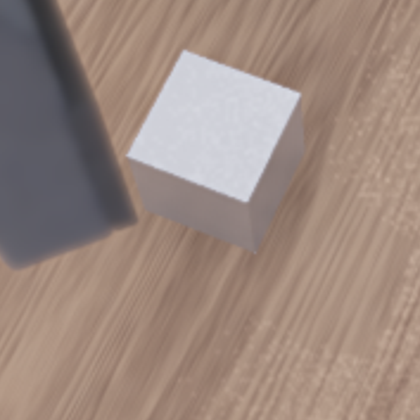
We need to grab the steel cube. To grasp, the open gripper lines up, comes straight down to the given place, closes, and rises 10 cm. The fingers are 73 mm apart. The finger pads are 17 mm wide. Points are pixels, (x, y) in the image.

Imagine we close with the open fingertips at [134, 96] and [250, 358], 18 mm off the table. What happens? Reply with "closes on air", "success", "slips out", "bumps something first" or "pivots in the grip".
slips out
